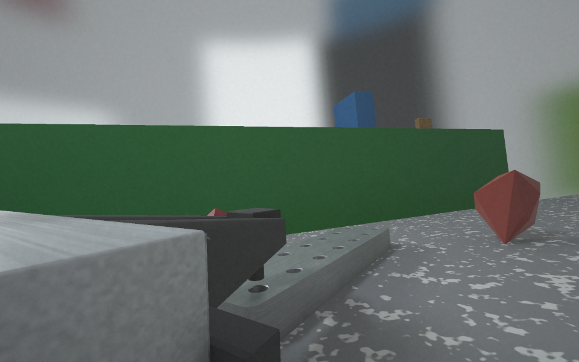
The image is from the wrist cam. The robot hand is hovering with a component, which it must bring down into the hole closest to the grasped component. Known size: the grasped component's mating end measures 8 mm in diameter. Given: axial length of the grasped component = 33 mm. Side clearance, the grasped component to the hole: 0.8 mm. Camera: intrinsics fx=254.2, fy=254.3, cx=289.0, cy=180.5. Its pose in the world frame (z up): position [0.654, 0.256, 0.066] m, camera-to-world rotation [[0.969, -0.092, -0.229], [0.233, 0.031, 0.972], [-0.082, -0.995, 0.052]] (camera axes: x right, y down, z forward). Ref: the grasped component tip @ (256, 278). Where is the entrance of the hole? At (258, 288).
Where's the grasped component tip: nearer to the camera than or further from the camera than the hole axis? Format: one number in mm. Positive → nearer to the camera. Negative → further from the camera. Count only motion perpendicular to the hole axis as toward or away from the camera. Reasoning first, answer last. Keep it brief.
Lower end at (256, 278), hole at (258, 288)
Gap along the axis ≈ 5.3 mm
Pushed straight in, it lands at (256, 289)
Its miss has a component of 0.2 px nearer to the camera
Scale that way ≈ 0.73 px/mm
Offset = 0.2 / 0.73 = 0.3 mm
Answer: 0.3
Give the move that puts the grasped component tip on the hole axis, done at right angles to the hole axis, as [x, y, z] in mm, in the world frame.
[0.6, 0.6, 0.0]
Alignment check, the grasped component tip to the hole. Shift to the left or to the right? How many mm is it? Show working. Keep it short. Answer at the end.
Lower end at (256, 278), hole at (258, 288)
Gap along the axis ≈ 5.3 mm
Pushed straight in, it lands at (256, 289)
Its miss has a component of 1.6 px to the left
Scale that way ≈ 2.08 px/mm
Offset = 1.6 / 2.08 = 0.8 mm
Answer: 0.8 mm right
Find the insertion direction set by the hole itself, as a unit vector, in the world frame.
[0.00, 0.00, -1.00]
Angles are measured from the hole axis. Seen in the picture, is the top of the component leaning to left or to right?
right
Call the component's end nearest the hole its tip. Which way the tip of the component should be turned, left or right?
It should be turned to the right.
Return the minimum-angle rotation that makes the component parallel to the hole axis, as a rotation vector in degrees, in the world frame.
[-1, -3, 0]
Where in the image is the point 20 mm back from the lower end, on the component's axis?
(254, 236)
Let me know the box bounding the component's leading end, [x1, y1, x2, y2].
[247, 275, 264, 281]
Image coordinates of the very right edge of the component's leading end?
(264, 277)
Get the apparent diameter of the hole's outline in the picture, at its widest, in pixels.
20
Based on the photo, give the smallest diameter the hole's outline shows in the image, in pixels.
7
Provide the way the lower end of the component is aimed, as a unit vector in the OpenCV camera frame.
[0.04, 1.00, -0.02]
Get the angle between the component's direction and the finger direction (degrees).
90
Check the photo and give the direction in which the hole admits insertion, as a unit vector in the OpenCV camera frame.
[0.08, 1.00, -0.05]
